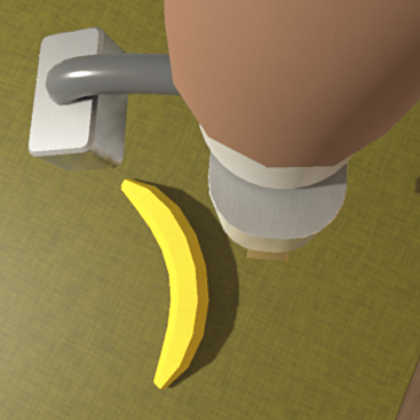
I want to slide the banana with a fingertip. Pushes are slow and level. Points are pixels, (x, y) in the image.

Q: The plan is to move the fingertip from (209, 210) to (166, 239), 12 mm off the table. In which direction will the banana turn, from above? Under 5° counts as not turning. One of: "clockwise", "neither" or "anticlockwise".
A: anticlockwise
